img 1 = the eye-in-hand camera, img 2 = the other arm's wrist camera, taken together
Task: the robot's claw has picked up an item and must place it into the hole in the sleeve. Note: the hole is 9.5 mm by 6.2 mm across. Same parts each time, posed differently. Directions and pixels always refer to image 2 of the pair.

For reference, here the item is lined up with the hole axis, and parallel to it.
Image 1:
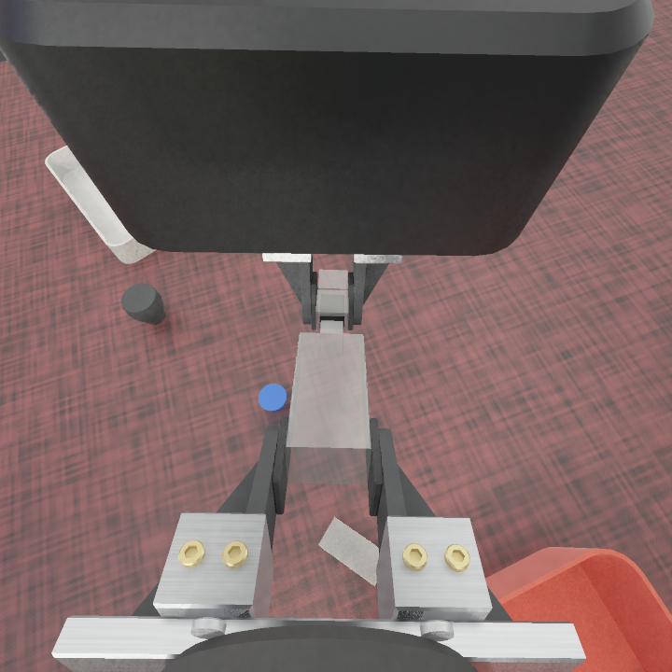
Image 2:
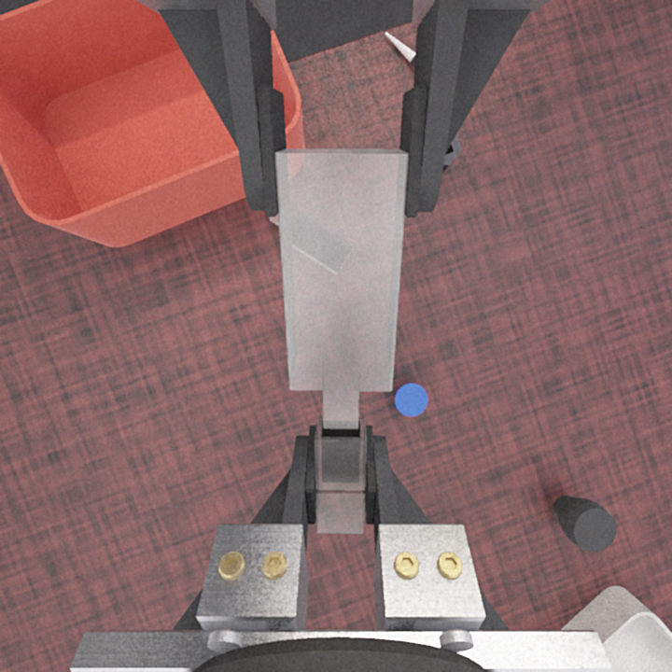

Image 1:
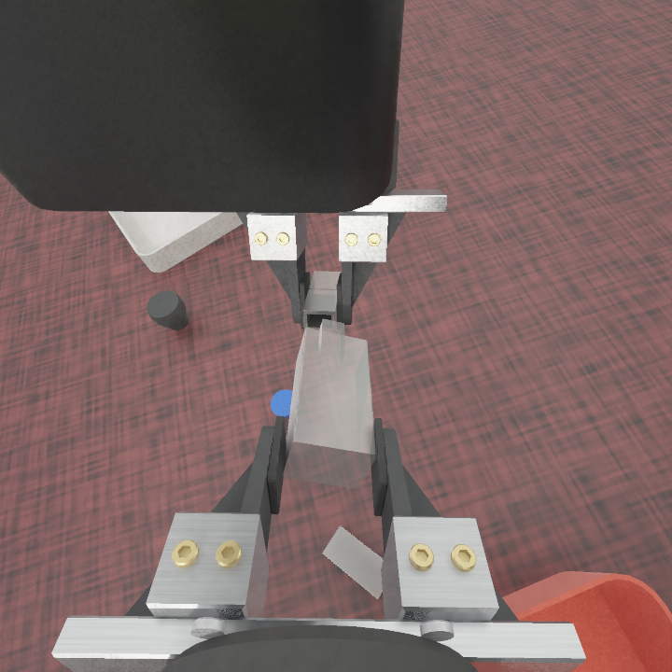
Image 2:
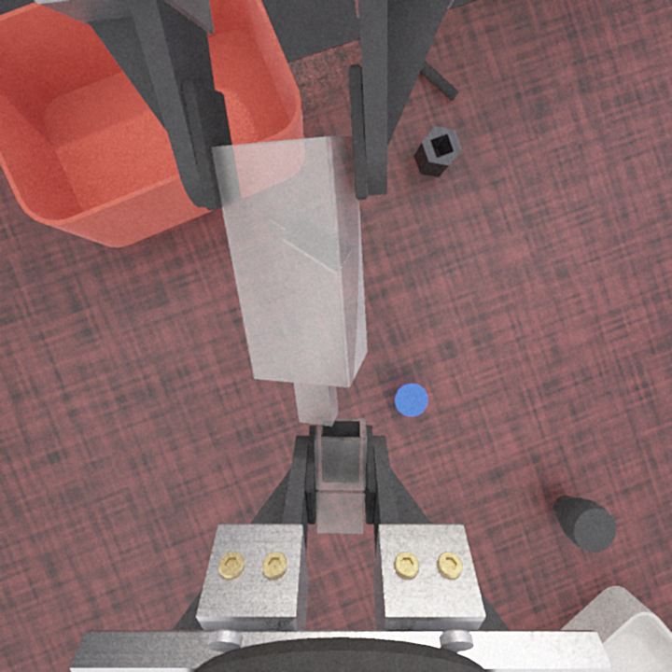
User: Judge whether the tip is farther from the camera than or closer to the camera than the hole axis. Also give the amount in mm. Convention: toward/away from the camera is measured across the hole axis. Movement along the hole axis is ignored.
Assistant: 0 mm
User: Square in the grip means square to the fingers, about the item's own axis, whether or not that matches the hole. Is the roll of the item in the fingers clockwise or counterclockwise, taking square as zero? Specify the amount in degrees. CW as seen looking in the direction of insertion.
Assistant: Clockwise, 13°
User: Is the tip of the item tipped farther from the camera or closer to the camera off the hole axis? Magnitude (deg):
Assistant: Closer, 2°
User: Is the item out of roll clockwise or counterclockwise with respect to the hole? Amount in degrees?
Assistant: Clockwise, 15°

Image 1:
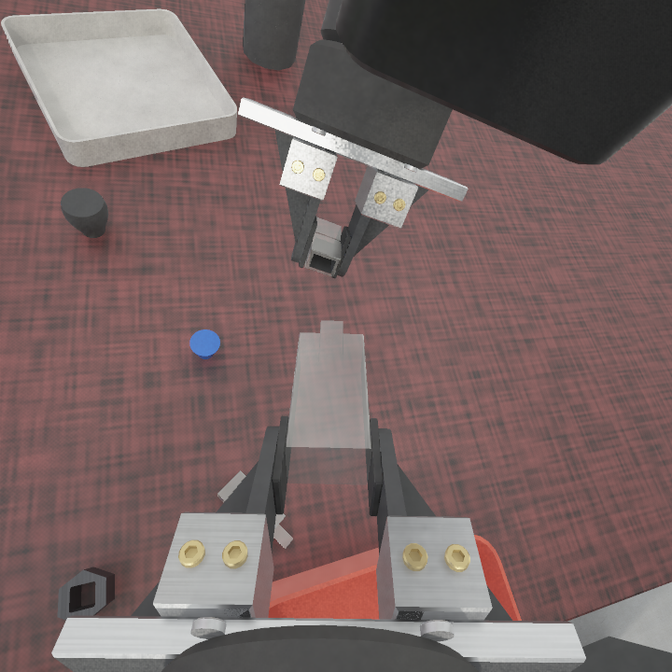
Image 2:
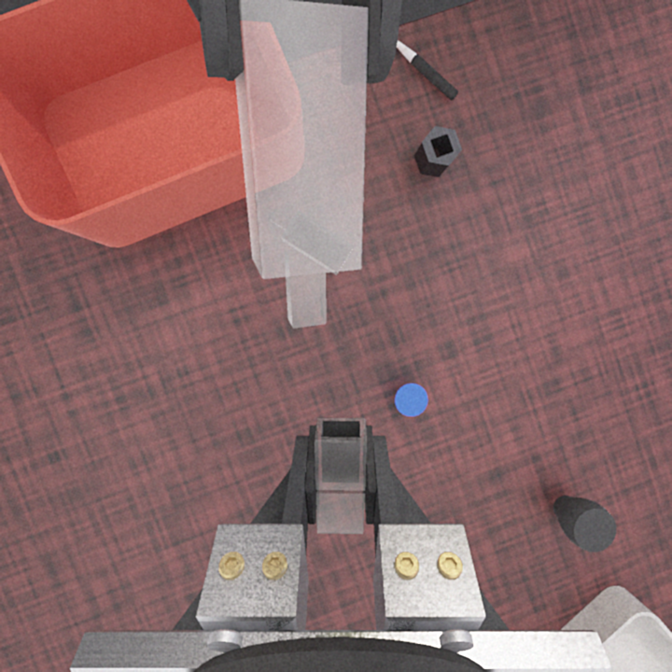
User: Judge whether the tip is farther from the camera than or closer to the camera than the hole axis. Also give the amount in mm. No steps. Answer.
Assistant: Farther, 11 mm
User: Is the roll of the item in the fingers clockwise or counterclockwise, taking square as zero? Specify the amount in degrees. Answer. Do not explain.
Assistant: 0°
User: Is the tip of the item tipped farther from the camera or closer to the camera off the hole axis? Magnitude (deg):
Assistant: 0°
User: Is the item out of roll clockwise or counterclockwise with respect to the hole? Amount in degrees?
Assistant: Counterclockwise, 19°

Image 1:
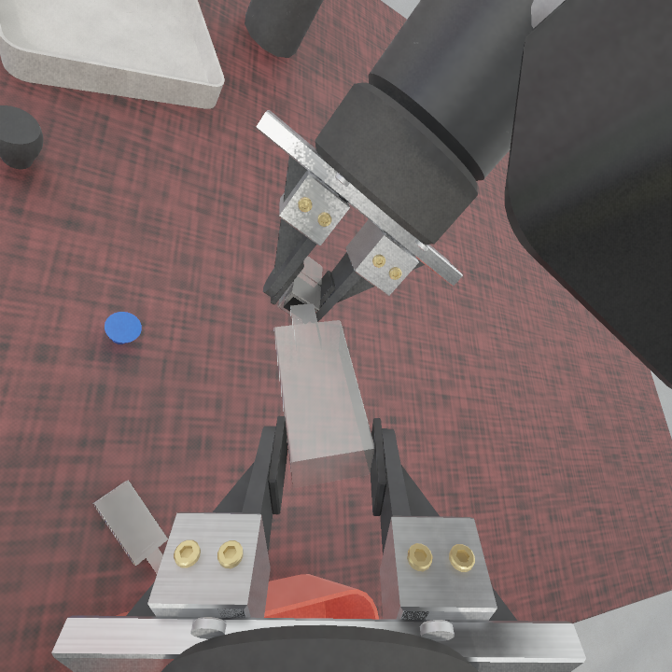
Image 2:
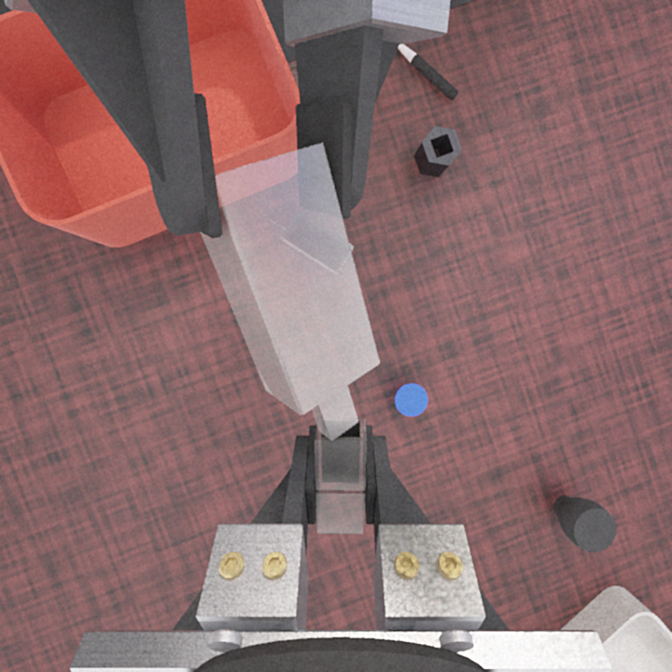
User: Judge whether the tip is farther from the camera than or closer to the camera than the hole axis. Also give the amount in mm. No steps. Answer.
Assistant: Closer, 2 mm
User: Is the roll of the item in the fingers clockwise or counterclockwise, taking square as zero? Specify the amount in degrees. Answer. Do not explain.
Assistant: Clockwise, 1°
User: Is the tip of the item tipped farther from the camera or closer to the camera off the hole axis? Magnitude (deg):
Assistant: Closer, 1°
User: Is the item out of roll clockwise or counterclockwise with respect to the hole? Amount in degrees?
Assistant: Counterclockwise, 38°

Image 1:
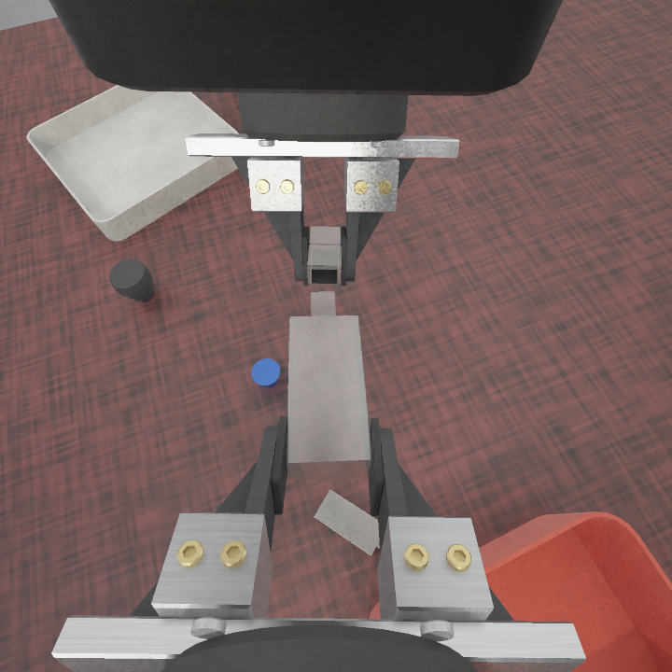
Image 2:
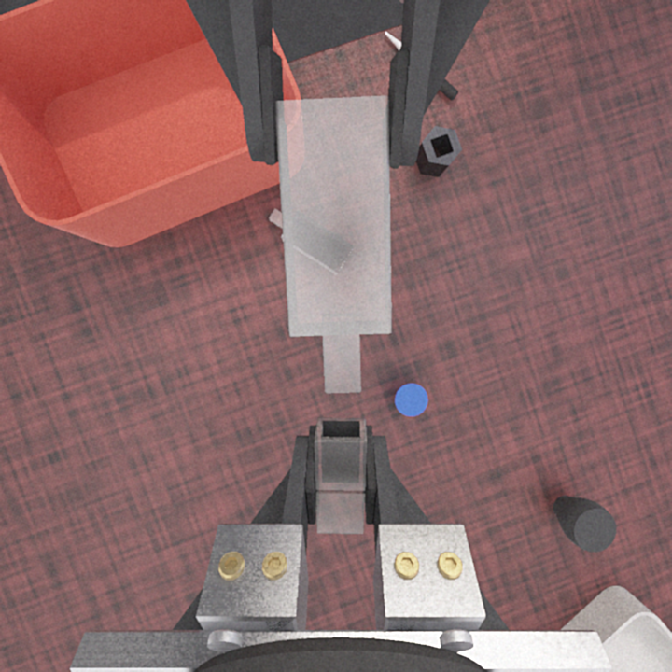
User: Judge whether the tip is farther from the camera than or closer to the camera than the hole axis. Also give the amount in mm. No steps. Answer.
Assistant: Farther, 1 mm
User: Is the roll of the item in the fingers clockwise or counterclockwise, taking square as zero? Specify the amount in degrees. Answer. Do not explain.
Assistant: Clockwise, 1°
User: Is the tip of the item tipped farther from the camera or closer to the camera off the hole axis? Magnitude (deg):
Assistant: Closer, 15°
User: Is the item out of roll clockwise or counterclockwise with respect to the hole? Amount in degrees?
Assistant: 0°

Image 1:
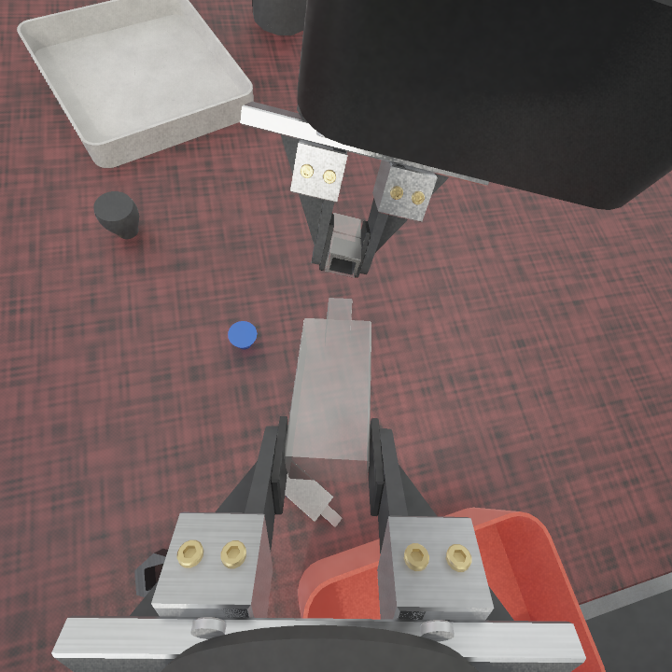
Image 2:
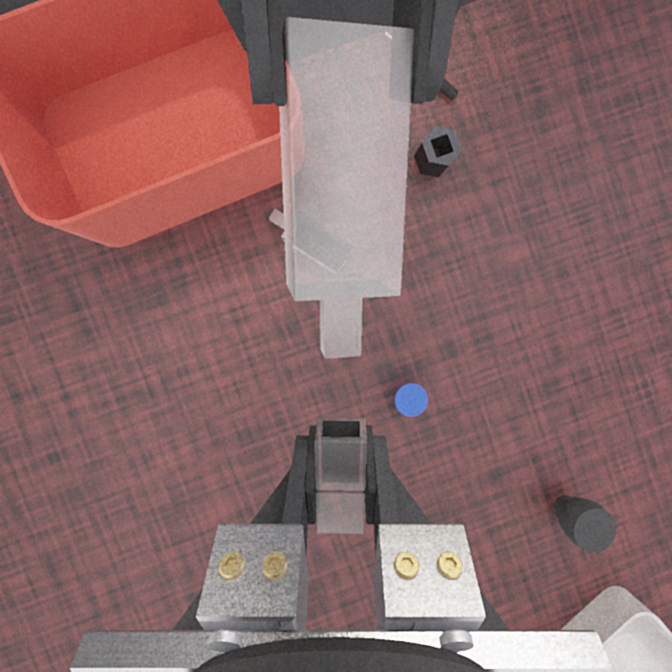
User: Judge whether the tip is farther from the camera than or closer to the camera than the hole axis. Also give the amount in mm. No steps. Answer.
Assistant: Farther, 2 mm
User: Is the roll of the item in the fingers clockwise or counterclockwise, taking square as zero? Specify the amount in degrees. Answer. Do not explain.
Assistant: Counterclockwise, 2°
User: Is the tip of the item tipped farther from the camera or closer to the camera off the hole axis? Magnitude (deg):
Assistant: Closer, 8°
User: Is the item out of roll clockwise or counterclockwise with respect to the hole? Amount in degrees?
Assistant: Counterclockwise, 14°
